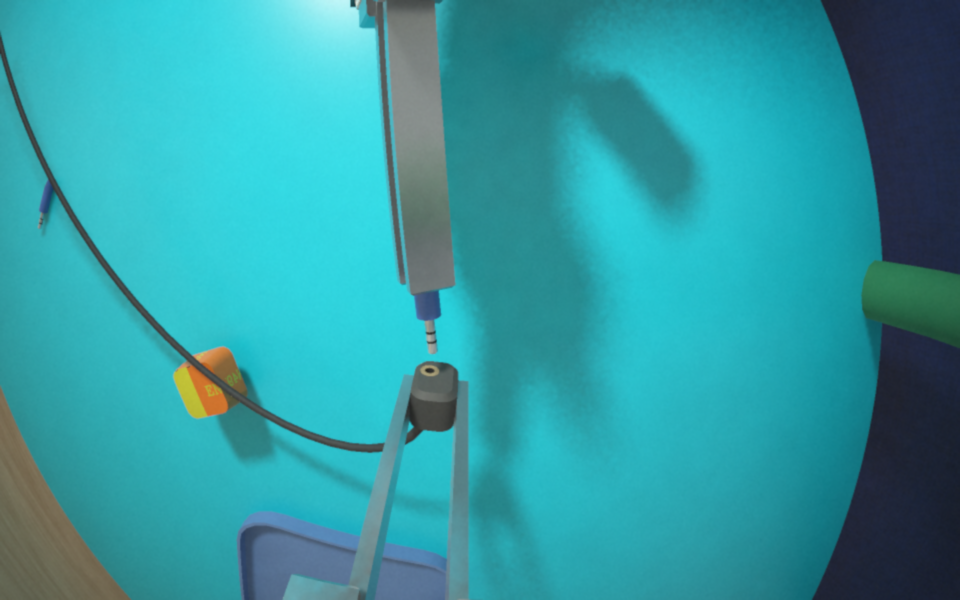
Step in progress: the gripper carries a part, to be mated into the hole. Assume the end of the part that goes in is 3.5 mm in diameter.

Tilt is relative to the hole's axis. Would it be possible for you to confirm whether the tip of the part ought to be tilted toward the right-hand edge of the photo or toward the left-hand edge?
It ought to be tilted toward the left-hand edge.
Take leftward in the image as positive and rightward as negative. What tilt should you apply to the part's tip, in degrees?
10°
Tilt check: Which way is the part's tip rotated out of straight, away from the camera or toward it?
The tip is rotated 4° toward the camera.
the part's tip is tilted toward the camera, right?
yes
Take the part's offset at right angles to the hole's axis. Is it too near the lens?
Yes
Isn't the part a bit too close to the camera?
Yes
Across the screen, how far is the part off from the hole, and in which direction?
0.7 mm to the right
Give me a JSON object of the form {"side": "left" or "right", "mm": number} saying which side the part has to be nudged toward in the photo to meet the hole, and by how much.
{"side": "left", "mm": 0.7}
